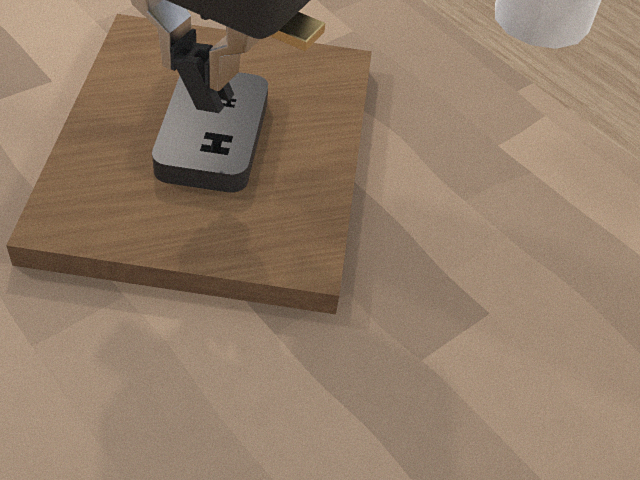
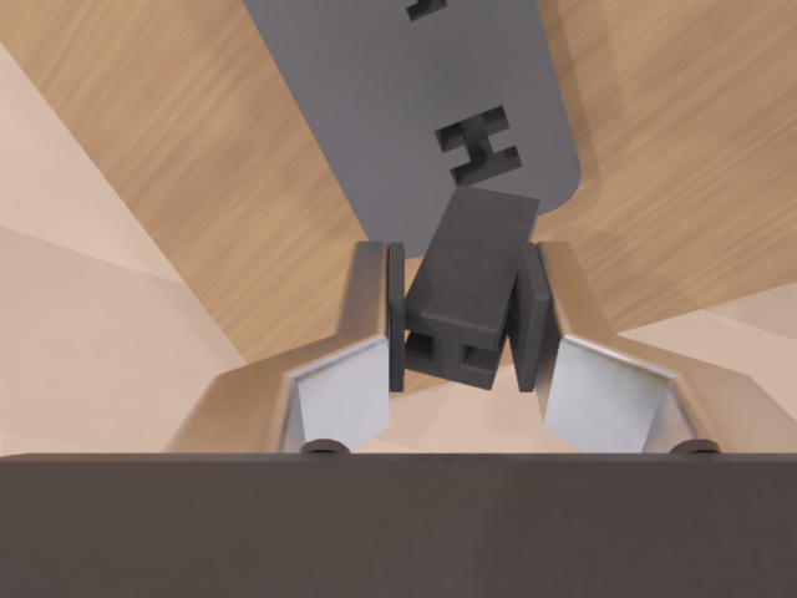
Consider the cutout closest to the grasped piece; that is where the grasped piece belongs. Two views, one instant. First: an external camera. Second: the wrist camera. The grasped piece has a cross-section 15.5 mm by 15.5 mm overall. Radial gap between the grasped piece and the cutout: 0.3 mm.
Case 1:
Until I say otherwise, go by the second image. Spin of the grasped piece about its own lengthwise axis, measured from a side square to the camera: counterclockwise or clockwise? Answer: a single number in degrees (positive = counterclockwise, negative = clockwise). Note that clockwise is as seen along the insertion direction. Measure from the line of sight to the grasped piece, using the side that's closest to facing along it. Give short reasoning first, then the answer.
Across its leading end, its midline runs from [459, 215] to [532, 229]
Square to the camera, that would run from [460, 210] to [530, 235]
So it's rolled about 11° counterclockwise
Answer: +11
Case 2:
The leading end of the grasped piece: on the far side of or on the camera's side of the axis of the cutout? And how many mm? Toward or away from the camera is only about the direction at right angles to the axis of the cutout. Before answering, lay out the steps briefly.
The second image: leading end at [495, 222], cutout at [479, 149]
The first image: leading end at [215, 102], cutout at [216, 143]
Let g be the gap along the axis, d the offset away from the second image's camera, and s the offset to the right in the second image
s ≈ 0.0 mm
In the second image it looks 14.2 mm out along the axis: 0.44 g + 0.9 d = 14.2
In the first image it looks 21.6 mm out along the axis: 0.72 g - 0.65 d - 0.22 s = 21.6
Solving: g = 30.7 mm, d = 0.8 mm
Answer: 0.8 mm to the far side
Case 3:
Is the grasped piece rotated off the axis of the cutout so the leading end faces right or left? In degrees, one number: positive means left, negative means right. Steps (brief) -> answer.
Leading end at [495, 222]
30 mm back along its center line: [453, 335]
If it were straight, that would be at [517, 322]
The difference has a component of 66.3 px left
At about 6.29 px/mm, that's 66.3 / 6.29 = 10.5 mm
Its rear end leans asin(10.5 / 30) = 20° that way, so its leading end points right
Answer: -20
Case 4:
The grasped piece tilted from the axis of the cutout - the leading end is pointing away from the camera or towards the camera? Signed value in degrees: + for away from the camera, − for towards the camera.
-3
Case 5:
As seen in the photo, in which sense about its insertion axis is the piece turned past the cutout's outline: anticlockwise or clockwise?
clockwise
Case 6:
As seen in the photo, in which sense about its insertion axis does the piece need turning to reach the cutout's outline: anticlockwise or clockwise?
anticlockwise
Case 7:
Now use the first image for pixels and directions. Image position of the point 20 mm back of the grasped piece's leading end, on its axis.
[202, 73]
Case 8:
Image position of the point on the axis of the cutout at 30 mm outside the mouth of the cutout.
[216, 102]
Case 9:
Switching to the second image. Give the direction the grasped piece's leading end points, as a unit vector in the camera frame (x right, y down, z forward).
[0.32, -0.69, 0.65]
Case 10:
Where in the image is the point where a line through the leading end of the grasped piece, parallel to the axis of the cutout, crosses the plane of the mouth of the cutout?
[479, 152]
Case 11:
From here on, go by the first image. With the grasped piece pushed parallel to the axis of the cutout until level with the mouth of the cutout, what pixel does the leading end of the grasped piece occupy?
[216, 144]
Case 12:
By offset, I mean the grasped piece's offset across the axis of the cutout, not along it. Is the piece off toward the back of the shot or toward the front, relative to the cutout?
Toward the front
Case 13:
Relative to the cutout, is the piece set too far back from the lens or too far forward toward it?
Too far forward toward the lens, 0.8 mm.
